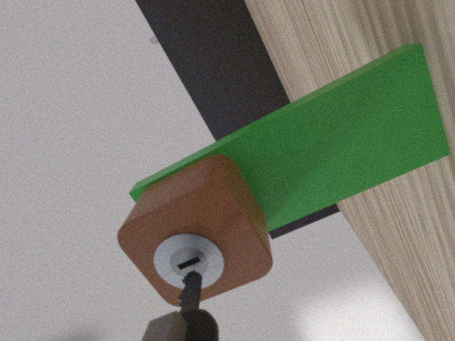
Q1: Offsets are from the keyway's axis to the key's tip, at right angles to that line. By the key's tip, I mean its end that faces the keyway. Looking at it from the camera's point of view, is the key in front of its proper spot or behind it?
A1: behind

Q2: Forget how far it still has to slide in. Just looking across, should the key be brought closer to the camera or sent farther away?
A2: closer

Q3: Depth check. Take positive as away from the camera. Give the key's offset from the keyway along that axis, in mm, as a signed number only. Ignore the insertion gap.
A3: +2.1

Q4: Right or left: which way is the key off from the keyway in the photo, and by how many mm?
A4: Right, 1.9 mm

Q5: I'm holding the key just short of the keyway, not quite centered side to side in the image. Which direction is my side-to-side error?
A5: Rightward.
